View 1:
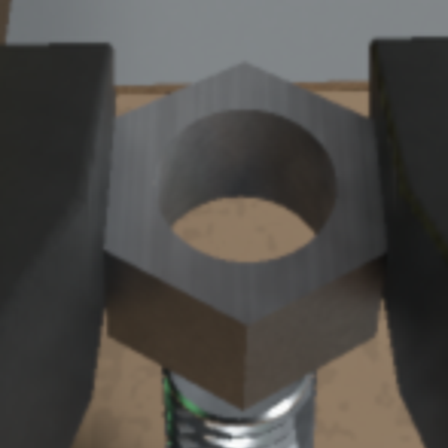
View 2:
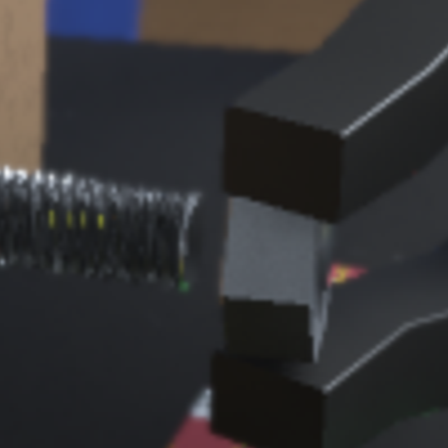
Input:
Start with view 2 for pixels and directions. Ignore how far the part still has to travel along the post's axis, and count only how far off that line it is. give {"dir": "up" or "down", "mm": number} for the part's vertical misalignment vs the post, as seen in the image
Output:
{"dir": "down", "mm": 0.7}

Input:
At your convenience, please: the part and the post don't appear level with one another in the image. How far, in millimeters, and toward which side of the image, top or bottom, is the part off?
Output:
Toward the bottom, 0.7 mm

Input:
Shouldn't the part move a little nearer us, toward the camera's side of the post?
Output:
No

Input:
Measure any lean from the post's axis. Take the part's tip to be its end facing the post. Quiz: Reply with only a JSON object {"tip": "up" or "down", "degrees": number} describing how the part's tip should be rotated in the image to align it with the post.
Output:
{"tip": "up", "degrees": 2.5}

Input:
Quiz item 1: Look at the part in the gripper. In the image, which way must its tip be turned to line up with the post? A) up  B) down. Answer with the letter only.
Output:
A

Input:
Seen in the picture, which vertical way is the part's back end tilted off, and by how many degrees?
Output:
Up, 2.5°
